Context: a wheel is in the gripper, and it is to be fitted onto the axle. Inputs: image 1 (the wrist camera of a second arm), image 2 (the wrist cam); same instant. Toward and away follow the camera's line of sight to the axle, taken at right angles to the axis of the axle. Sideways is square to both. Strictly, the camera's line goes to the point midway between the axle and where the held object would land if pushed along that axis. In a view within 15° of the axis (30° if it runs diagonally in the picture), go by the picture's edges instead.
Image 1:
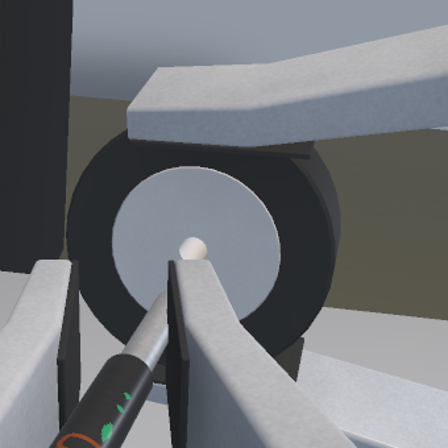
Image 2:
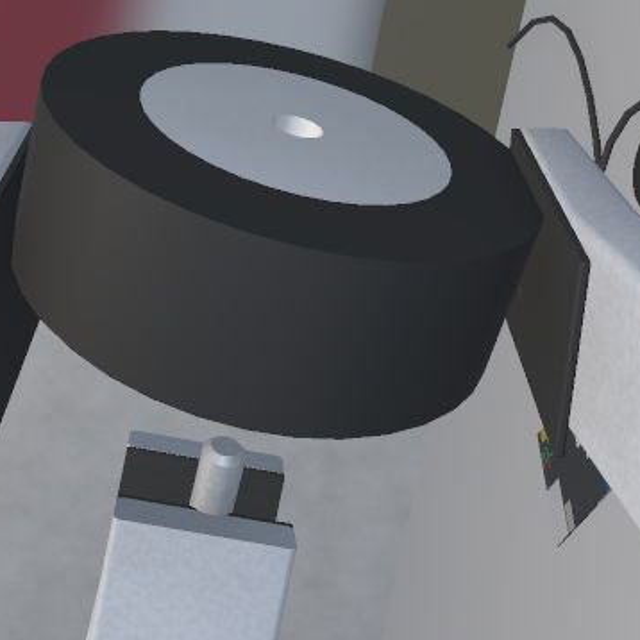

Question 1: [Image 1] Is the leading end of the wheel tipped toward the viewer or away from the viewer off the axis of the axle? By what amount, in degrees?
Toward, 2°
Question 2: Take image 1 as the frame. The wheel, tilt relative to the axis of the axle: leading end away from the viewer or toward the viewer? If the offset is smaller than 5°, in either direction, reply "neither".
neither
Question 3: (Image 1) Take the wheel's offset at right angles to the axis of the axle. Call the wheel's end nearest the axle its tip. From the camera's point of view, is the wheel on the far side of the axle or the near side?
The near side
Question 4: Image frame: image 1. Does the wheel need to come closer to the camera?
No.
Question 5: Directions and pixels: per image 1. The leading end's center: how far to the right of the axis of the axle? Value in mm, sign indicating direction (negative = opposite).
-1.8
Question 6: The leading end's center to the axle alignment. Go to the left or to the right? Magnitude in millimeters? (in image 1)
Right, 1.8 mm
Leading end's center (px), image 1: (193, 250)
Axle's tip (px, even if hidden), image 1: (171, 302)
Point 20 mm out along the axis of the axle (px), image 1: (195, 263)
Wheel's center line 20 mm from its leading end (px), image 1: (211, 224)
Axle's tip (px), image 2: (225, 446)
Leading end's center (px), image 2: (252, 282)
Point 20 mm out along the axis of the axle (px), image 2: (257, 315)
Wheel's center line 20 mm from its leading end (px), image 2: (294, 135)
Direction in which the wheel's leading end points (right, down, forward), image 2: [-0.25, 0.90, 0.36]
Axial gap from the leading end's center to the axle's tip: 23.6 mm
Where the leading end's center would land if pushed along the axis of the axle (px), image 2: (216, 437)
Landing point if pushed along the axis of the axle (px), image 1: (165, 295)
